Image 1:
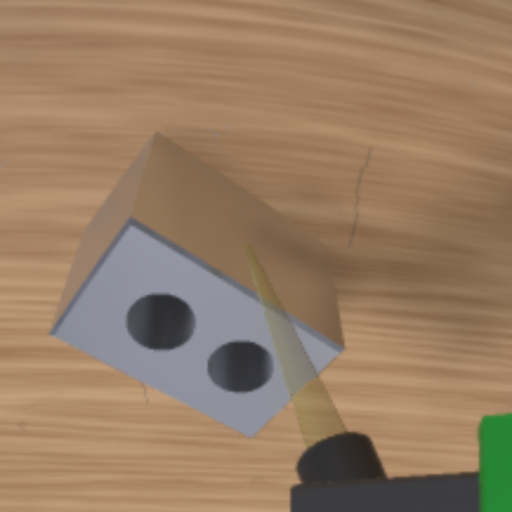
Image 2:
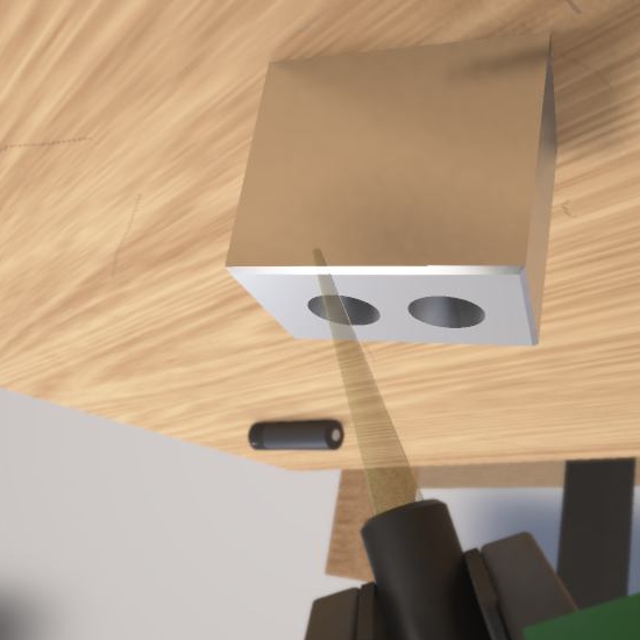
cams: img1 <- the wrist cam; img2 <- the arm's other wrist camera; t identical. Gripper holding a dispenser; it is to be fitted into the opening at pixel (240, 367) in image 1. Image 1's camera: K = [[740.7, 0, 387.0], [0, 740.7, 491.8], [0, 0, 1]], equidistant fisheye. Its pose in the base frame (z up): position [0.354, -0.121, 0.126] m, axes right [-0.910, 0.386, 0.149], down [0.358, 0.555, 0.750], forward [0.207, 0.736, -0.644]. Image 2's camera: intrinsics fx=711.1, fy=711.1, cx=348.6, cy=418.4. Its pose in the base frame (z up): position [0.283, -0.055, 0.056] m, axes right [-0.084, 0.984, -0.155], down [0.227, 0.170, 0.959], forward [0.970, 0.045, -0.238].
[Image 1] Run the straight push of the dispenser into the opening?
Not yet. Swing the dispenser's back end 17° to the left and 20° nearer to the camera, pivoting on its tip. Move the dispenser 29.7 mm further from the camera. Then push it straight in.
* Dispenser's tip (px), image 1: (247, 246)
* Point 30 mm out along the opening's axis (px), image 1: (242, 470)
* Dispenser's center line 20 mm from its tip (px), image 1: (281, 329)
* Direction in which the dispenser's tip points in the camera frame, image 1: [-0.38, -0.88, 0.28]
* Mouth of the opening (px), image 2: (446, 312)
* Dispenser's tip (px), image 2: (316, 251)
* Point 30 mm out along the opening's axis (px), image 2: (425, 470)
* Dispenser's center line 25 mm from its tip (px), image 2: (361, 390)
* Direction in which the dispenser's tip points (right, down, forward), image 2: [-0.29, -0.91, 0.29]
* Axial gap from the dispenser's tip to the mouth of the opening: 0.5 mm
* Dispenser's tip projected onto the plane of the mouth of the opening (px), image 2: (316, 248)
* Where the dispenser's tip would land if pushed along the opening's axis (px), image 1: (247, 245)
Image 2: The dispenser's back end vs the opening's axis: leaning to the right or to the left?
Right
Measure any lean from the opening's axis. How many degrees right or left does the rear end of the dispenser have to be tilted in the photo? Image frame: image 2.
26° left.
